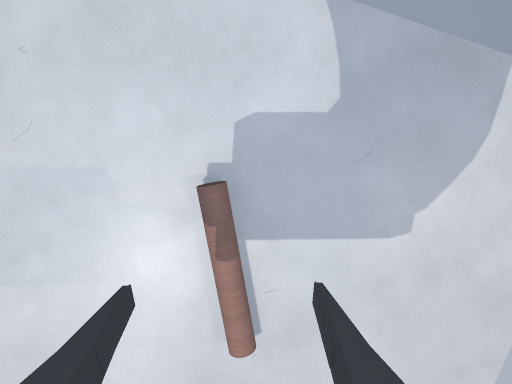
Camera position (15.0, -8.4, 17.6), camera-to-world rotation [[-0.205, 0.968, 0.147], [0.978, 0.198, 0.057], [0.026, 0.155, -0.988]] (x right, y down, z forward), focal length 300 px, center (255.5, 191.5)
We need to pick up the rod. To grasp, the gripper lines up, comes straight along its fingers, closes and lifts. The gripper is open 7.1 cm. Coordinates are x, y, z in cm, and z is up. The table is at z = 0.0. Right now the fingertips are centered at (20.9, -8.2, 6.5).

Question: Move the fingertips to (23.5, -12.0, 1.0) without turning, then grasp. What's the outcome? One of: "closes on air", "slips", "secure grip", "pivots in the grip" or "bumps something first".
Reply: bumps something first

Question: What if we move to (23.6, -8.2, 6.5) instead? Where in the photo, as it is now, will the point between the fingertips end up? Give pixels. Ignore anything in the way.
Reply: (211, 354)

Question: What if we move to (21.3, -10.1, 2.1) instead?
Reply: (194, 253)
